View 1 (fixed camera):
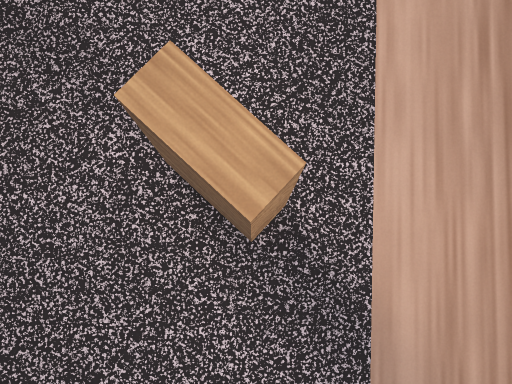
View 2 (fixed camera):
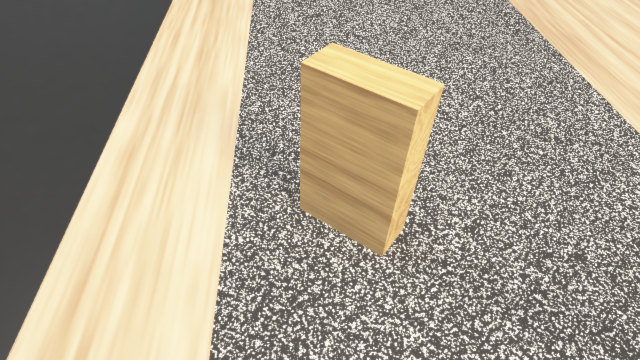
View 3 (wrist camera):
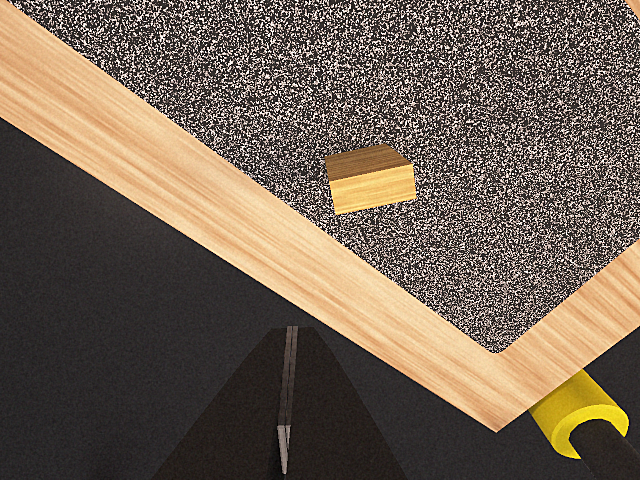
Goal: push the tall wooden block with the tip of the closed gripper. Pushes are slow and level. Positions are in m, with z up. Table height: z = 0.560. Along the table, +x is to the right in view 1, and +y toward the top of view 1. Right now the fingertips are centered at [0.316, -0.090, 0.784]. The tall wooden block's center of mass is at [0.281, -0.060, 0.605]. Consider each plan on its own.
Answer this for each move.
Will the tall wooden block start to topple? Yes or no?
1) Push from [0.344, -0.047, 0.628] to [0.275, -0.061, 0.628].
Yes
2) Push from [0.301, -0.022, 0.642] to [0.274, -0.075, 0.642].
Yes
